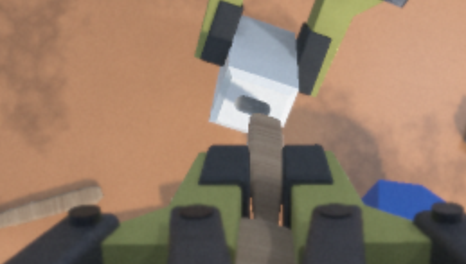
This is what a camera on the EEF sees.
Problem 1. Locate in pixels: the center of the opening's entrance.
[252, 106]
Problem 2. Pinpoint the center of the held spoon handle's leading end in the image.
[265, 118]
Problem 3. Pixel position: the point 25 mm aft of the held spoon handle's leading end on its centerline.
[265, 142]
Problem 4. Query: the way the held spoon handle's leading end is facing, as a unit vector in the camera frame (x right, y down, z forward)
[-0.01, -0.32, 0.95]
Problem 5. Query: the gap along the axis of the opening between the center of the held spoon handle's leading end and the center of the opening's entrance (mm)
6
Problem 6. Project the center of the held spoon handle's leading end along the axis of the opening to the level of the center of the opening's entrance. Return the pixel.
[265, 108]
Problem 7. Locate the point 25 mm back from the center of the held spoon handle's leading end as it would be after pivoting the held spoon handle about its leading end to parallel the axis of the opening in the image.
[263, 165]
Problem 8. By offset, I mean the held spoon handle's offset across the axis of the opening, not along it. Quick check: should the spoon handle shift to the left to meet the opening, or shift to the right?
It should shift to the left.
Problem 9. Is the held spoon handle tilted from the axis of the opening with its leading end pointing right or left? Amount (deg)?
0°
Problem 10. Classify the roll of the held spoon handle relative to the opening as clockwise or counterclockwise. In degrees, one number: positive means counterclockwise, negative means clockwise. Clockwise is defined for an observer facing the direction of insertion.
4
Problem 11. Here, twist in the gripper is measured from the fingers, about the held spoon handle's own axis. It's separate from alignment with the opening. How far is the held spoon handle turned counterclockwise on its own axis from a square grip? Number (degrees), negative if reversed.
-16
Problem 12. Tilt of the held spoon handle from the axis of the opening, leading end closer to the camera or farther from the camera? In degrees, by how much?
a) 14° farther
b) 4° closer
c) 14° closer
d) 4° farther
a
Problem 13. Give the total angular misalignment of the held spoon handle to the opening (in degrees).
14
